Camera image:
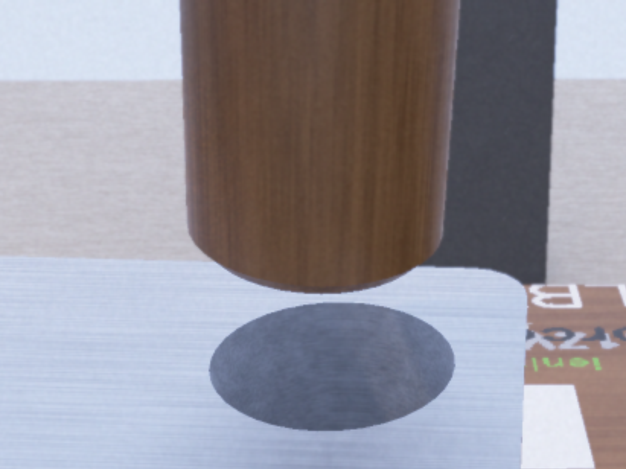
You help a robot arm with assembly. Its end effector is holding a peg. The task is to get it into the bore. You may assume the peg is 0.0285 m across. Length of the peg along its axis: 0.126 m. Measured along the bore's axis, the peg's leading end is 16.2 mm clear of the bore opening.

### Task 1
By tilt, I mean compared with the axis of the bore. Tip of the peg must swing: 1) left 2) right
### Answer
2
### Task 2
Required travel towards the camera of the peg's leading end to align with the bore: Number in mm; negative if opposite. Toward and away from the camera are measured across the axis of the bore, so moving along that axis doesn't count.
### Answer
-0.4
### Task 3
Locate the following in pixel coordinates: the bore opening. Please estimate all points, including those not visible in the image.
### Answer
[332, 362]
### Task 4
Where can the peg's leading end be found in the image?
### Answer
[315, 240]
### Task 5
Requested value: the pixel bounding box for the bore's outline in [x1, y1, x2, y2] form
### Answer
[209, 302, 454, 431]
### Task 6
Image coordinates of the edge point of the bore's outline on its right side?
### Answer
[454, 356]
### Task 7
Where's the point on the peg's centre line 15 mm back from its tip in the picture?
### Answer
[317, 112]
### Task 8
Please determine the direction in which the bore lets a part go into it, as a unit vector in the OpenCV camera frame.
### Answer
[0.01, 0.77, 0.63]
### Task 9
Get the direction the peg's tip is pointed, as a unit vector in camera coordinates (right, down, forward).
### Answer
[-0.06, 0.77, 0.63]
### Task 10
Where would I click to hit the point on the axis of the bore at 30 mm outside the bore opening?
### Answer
[319, 121]
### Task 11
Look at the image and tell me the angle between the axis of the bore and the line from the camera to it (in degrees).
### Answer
59
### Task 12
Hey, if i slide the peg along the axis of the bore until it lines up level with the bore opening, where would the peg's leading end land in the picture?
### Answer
[322, 365]
